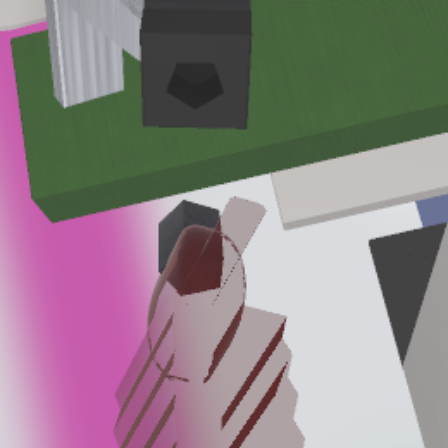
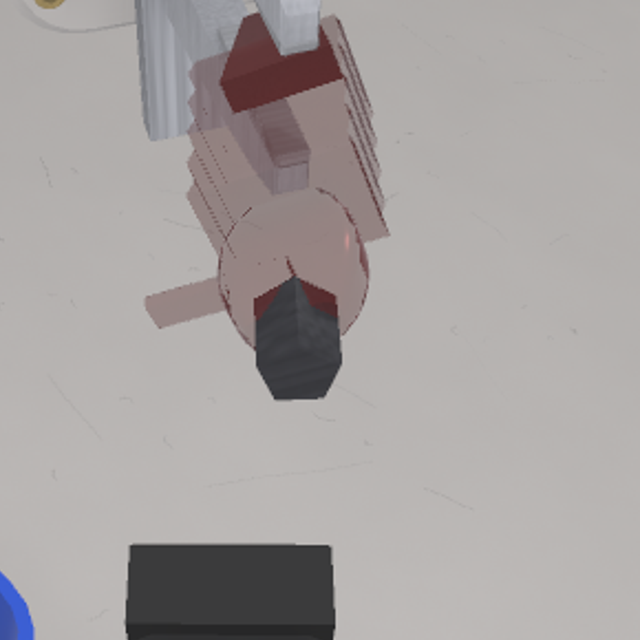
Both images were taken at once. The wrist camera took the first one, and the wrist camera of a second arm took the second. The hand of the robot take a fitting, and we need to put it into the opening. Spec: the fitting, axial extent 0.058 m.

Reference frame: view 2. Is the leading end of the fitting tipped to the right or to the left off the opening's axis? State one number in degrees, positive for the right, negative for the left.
1
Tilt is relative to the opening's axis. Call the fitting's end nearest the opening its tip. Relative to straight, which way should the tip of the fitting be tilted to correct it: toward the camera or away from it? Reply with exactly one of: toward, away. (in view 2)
away
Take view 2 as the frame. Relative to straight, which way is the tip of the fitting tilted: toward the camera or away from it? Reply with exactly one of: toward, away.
toward
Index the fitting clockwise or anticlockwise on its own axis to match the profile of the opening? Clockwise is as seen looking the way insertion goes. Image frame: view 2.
anticlockwise
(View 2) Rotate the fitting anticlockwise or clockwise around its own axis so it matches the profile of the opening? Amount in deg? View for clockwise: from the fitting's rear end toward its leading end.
anticlockwise, 21 degrees
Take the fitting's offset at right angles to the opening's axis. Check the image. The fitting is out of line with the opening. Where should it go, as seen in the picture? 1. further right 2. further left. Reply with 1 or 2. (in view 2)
2
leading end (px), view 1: (191, 222)
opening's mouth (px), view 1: (195, 84)
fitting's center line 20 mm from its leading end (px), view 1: (197, 343)
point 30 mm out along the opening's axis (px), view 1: (188, 230)
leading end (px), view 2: (299, 377)
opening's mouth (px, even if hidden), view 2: (230, 588)
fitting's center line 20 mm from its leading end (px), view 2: (290, 228)
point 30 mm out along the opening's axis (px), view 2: (231, 306)
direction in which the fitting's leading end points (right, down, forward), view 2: [0.00, 0.78, -0.62]
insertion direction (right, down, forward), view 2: [-0.01, 0.82, -0.58]
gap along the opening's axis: 21.7 mm
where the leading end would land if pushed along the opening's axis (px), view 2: (307, 589)
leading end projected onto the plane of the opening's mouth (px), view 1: (195, 121)
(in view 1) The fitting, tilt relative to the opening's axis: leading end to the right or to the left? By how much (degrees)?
left, 3 degrees
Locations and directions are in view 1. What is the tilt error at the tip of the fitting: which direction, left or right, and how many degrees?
Left, 3°
